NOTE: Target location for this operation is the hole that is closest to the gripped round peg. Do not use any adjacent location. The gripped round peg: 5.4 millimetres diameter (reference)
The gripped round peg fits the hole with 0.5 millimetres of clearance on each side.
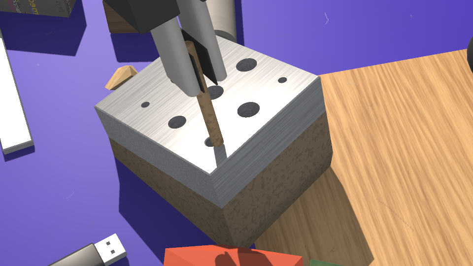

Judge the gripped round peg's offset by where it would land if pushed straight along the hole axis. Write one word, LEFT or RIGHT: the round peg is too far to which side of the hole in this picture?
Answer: RIGHT

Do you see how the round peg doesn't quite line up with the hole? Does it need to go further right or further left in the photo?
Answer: It needs to go further left.

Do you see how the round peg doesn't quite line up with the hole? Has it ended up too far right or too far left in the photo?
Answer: It's ended up too far right.

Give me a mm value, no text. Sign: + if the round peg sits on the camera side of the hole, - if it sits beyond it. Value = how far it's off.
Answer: 3.9
